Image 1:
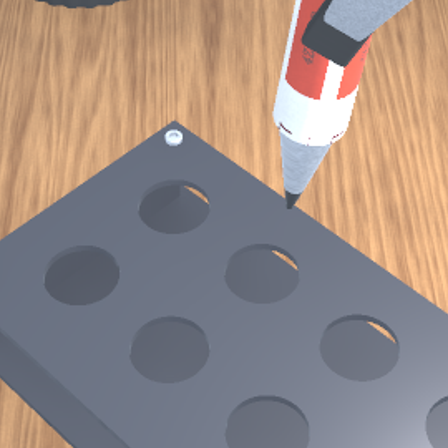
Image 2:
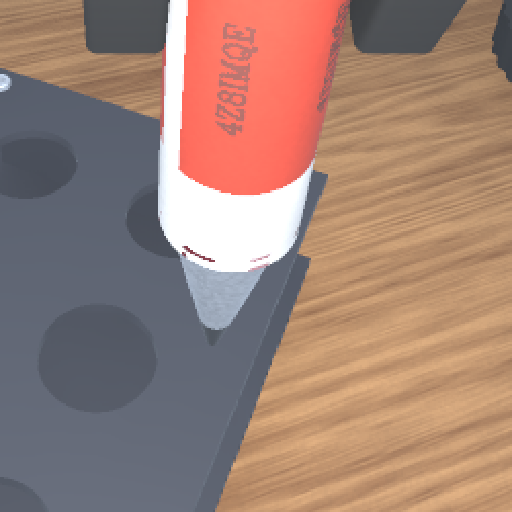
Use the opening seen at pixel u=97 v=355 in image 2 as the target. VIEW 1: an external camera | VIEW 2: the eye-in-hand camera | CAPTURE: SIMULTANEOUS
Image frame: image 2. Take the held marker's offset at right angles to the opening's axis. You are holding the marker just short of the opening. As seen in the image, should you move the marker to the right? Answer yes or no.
No

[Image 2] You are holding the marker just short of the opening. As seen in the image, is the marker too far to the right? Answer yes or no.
Yes

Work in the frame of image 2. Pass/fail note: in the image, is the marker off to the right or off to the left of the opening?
Off to the right

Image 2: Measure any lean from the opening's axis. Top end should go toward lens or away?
away
